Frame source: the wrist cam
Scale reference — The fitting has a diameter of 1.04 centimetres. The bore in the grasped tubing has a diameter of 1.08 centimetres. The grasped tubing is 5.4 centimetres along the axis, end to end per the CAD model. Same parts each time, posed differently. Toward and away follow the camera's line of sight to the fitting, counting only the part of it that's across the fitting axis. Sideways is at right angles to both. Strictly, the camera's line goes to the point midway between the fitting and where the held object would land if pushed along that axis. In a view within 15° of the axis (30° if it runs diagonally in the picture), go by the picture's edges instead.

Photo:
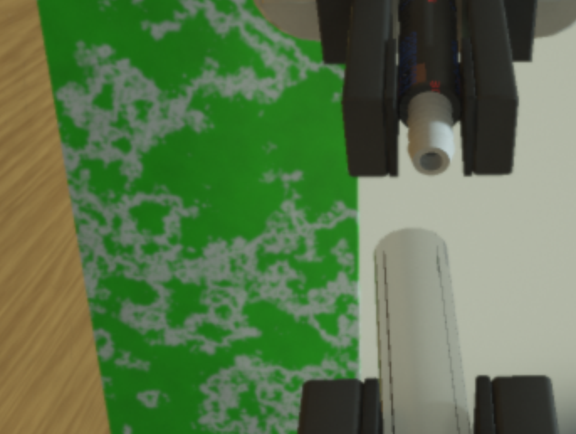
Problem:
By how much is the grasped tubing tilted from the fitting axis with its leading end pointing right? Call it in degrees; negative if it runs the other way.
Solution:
-4

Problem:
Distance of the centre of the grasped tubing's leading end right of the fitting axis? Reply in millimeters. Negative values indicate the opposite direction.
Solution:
-4.4

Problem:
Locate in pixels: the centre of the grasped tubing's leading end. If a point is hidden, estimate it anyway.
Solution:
(410, 252)

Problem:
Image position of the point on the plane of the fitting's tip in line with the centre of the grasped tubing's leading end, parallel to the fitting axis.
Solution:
(410, 175)

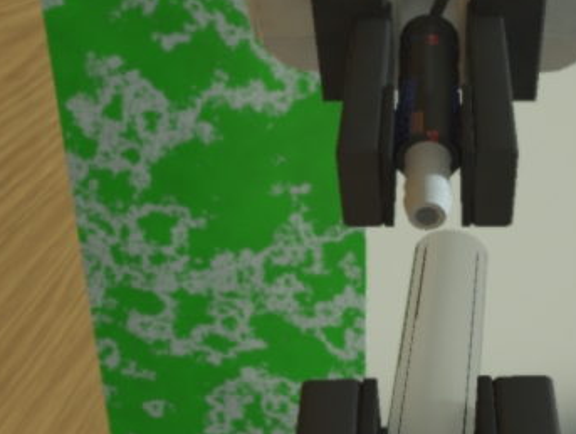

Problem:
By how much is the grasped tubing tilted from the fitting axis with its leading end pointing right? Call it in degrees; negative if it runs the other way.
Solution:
+5

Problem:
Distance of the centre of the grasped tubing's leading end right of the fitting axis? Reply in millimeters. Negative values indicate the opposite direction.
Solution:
+4.9

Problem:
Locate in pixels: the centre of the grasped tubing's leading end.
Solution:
(451, 255)

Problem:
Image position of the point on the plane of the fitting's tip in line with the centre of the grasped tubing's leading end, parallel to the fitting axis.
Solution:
(450, 216)

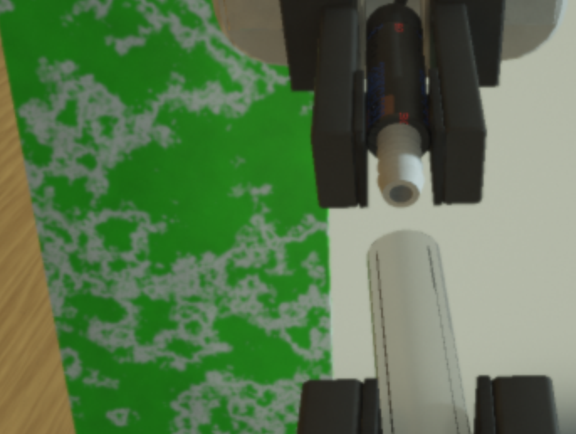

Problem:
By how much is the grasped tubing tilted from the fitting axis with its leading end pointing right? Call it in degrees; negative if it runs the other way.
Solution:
-3

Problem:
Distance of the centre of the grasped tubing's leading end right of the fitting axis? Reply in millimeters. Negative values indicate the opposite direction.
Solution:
0.0

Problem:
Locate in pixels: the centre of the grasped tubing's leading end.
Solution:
(403, 255)

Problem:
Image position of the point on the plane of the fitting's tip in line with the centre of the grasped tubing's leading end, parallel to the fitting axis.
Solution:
(400, 189)

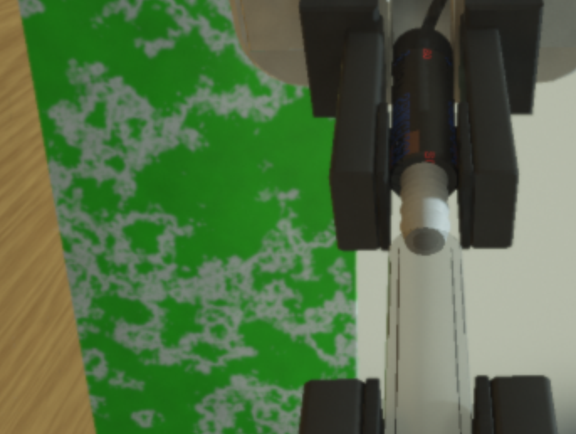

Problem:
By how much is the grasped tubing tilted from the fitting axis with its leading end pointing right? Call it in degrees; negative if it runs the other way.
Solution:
0

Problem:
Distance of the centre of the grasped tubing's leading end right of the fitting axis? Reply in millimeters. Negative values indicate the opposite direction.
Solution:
0.0

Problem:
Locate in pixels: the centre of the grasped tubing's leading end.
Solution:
(425, 252)

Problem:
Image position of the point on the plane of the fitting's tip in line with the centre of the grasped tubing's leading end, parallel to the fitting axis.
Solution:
(425, 241)

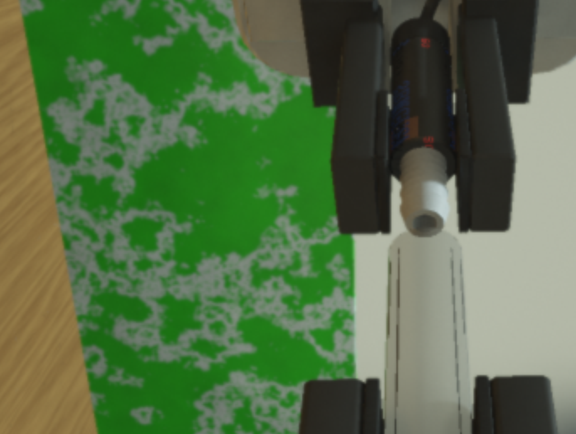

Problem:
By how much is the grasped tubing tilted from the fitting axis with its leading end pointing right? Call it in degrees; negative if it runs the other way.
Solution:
0

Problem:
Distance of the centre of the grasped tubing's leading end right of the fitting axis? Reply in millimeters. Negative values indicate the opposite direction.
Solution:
0.0

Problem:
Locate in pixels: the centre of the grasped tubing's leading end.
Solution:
(425, 252)

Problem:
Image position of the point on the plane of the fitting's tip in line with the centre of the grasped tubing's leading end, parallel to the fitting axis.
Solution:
(424, 223)

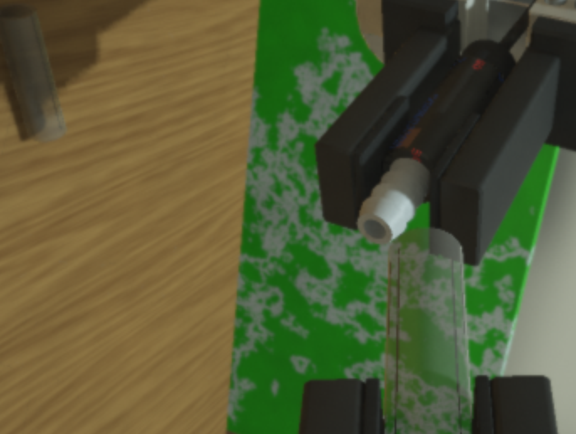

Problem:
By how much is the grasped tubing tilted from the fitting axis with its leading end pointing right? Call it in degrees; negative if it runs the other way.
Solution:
-23

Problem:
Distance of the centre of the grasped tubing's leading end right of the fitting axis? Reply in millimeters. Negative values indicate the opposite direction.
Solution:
+11.1

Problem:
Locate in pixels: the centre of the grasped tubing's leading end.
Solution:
(425, 252)

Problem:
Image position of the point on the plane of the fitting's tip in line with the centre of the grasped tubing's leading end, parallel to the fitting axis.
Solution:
(431, 242)

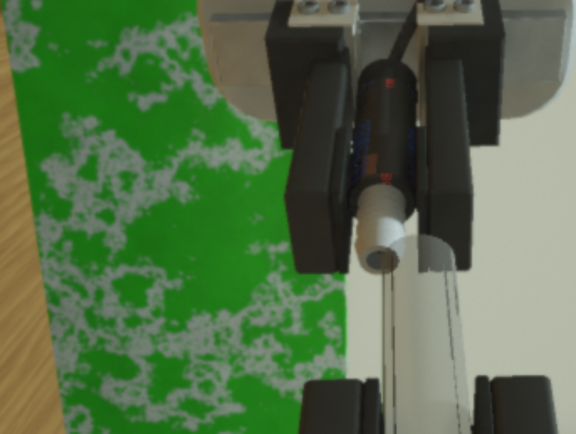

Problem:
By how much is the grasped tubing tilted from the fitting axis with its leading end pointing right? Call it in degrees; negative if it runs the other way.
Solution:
-2

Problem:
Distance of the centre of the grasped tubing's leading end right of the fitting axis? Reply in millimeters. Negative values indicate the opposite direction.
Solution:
+7.8

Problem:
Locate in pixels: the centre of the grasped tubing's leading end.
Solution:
(418, 260)

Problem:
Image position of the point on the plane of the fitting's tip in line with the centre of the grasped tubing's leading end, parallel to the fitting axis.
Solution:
(418, 259)

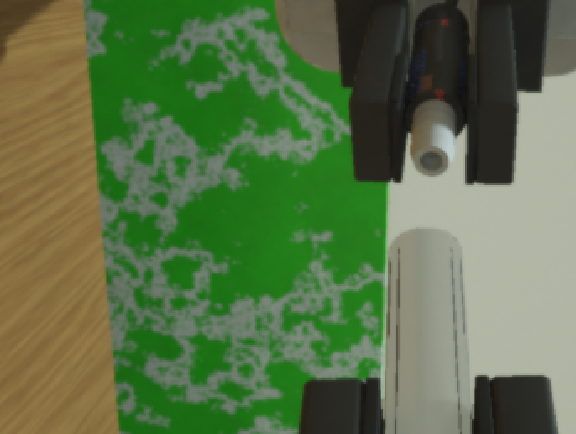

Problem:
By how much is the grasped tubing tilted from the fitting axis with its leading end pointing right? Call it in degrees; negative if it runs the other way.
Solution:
-4

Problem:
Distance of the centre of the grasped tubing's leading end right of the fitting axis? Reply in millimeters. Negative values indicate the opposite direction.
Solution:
+0.2

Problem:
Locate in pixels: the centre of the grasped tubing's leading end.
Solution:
(425, 252)

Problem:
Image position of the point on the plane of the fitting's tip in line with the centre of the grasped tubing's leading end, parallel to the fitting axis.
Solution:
(431, 172)
